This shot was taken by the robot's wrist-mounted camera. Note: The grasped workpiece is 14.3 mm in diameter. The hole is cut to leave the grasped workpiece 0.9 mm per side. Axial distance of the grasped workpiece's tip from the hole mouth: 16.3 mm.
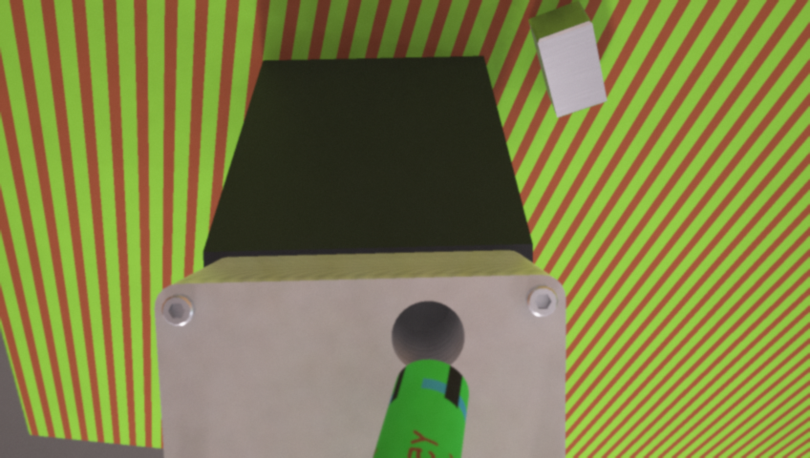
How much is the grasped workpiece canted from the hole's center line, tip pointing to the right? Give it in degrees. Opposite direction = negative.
14
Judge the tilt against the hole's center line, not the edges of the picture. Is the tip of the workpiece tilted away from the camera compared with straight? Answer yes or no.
no
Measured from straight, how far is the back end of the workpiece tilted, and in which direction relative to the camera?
16°, away from the camera
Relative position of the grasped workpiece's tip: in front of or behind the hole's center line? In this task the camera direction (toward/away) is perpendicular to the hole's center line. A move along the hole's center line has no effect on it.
behind
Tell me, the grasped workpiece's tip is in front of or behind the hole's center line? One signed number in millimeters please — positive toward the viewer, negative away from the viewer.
-5.6
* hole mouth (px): (428, 337)
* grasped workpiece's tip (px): (432, 389)
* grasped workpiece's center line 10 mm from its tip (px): (424, 424)
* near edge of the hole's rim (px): (421, 301)
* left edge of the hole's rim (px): (391, 343)
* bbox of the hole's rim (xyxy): [391, 301, 464, 372]
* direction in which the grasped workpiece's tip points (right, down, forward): [0.18, -0.40, 0.90]
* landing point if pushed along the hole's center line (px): (427, 362)
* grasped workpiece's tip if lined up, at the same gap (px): (432, 360)
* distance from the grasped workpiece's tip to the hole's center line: 5.6 mm
